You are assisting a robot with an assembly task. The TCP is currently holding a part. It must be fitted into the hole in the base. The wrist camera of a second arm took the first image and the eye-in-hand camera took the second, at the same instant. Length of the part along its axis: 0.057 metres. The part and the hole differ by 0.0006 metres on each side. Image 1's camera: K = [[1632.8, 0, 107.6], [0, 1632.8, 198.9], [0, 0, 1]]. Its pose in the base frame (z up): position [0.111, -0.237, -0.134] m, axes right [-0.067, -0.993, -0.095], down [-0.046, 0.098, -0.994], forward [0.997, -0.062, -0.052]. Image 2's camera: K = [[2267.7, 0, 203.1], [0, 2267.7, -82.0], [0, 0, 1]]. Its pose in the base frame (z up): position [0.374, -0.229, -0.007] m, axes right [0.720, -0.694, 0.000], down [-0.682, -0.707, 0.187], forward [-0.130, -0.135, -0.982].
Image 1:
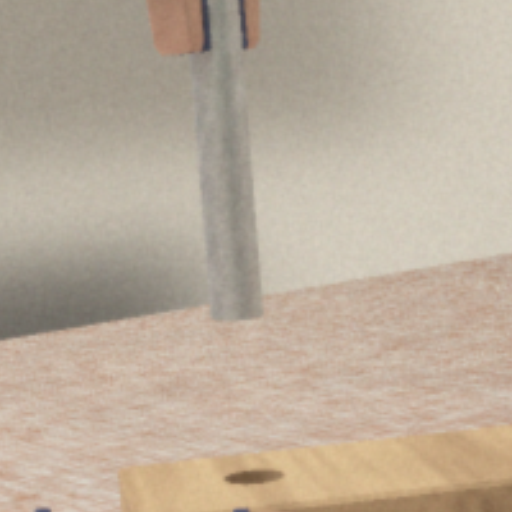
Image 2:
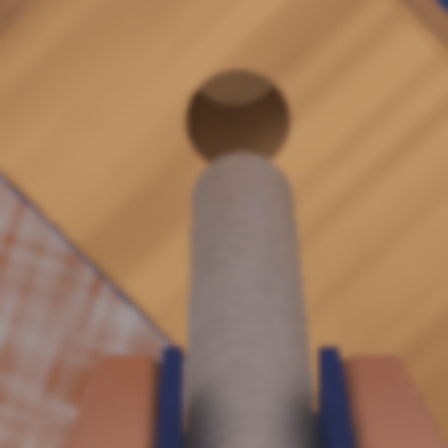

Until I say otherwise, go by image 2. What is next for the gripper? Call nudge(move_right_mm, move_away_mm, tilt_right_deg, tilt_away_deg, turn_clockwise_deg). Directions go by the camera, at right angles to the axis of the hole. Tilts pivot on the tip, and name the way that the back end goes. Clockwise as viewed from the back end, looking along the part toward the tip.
nudge(0.0, 0.4, 0, -1, 0)
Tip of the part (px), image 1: (237, 316)
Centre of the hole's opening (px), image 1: (254, 476)
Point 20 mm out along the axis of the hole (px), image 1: (241, 338)
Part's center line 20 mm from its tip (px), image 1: (225, 177)
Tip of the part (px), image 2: (242, 202)
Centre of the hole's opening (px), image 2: (238, 120)
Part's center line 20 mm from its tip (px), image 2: (246, 304)
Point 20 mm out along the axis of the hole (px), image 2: (242, 195)
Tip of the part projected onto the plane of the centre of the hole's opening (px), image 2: (237, 115)
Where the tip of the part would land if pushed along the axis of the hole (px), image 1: (251, 476)
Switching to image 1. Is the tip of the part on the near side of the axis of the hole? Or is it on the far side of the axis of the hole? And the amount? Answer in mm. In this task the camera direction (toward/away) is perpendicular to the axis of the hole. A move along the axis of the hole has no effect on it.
0 mm
